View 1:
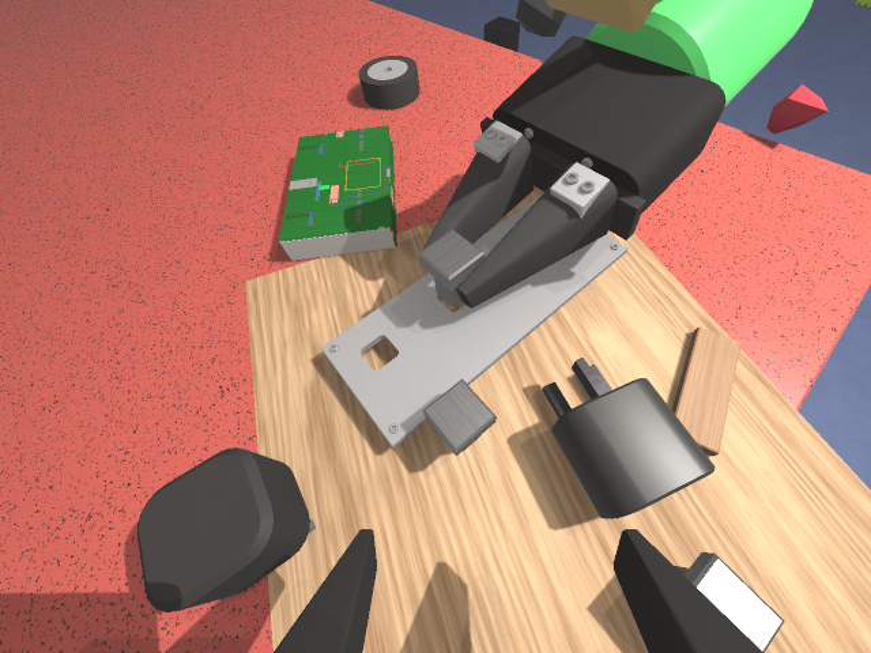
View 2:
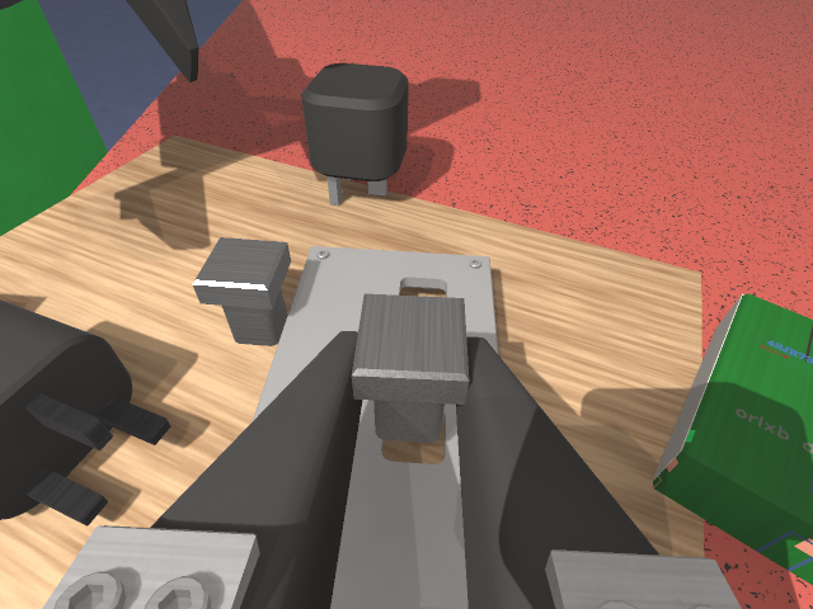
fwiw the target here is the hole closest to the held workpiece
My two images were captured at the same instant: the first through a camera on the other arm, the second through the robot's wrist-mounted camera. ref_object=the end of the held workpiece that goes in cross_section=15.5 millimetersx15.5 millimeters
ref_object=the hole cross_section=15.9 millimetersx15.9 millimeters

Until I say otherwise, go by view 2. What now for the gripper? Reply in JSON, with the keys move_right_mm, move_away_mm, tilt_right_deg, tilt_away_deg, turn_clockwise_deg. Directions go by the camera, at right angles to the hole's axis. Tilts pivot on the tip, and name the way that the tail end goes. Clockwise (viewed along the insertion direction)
{"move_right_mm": 1.7, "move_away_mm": -1.1, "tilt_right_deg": 0, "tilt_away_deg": 0, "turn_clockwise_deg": 1}
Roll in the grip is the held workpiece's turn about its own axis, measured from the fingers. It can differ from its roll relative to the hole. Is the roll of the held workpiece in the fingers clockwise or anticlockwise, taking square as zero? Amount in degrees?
0°
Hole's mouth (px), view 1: (454, 296)
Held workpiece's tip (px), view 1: (454, 291)
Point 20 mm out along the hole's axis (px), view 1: (452, 273)
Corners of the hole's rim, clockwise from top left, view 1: (434, 296), (456, 280), (475, 297), (453, 314)
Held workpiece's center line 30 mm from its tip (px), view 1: (451, 252)
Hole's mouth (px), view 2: (414, 433)
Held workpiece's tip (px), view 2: (408, 412)
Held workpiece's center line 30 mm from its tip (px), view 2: (412, 331)
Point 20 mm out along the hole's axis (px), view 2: (417, 388)
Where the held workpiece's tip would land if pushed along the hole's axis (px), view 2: (407, 428)
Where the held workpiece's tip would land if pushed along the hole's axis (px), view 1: (455, 299)
